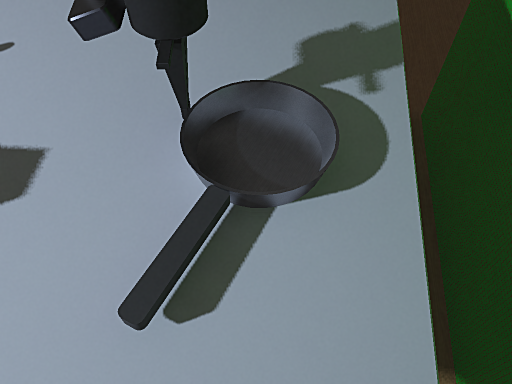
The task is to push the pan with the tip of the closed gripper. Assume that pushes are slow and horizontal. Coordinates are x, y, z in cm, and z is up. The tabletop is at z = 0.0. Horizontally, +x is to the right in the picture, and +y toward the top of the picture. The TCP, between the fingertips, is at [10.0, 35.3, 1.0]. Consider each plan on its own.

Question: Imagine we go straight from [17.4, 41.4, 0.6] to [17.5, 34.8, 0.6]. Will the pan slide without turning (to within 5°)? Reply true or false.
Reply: true

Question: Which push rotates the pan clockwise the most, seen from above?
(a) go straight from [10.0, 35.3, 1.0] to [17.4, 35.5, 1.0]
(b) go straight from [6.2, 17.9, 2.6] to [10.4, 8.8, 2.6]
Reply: (a)

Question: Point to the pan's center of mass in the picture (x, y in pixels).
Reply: [254, 153]

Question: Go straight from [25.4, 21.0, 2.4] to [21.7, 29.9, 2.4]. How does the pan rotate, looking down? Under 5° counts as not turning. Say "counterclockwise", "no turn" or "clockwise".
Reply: counterclockwise

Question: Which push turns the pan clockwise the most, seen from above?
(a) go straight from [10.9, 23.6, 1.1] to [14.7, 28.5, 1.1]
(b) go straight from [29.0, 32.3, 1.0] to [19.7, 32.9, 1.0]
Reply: (a)

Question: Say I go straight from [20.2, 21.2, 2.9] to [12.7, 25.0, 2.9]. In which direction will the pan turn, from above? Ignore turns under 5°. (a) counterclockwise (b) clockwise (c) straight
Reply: b

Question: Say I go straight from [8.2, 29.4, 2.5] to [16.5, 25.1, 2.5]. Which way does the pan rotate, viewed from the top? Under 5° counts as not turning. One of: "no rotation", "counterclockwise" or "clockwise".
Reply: counterclockwise

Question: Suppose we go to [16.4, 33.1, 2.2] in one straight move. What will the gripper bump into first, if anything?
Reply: The pan

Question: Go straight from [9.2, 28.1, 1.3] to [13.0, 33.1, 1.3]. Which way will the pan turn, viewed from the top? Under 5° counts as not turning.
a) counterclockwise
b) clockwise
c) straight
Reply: b

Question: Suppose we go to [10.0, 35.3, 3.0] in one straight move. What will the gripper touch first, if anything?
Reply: Nothing

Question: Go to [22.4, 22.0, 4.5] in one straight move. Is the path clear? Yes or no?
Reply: No
